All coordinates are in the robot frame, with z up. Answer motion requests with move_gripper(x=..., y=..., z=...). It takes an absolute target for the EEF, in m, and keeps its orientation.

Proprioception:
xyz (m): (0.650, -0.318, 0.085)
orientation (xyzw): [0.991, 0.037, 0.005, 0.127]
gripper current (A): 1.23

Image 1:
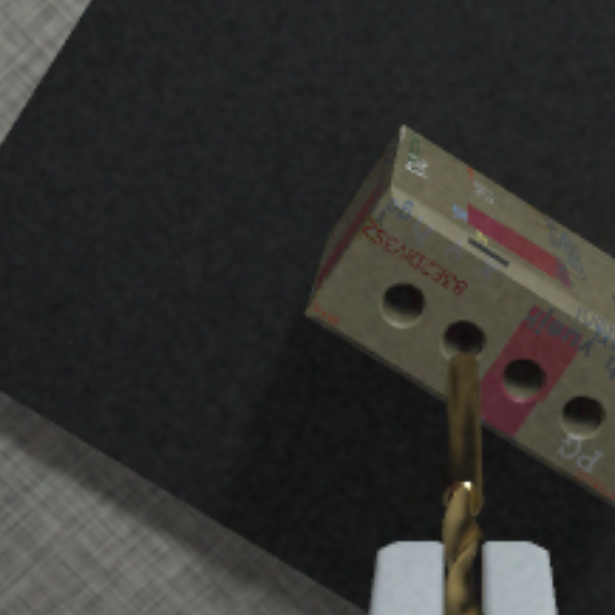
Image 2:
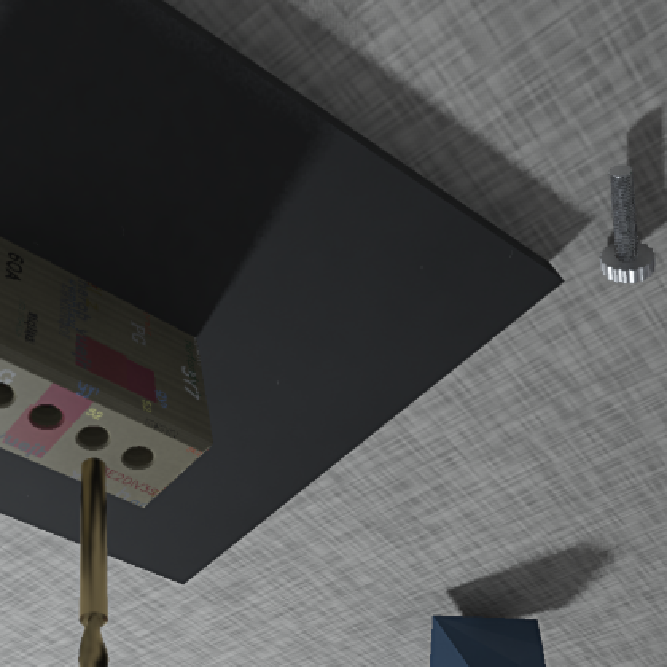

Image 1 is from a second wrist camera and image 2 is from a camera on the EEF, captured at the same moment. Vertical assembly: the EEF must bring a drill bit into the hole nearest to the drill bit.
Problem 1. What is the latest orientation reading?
[0.991, 0.037, 0.005, 0.127]
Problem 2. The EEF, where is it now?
(0.650, -0.318, 0.085)
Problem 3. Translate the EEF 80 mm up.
move_gripper(x=0.650, y=-0.318, z=0.165)
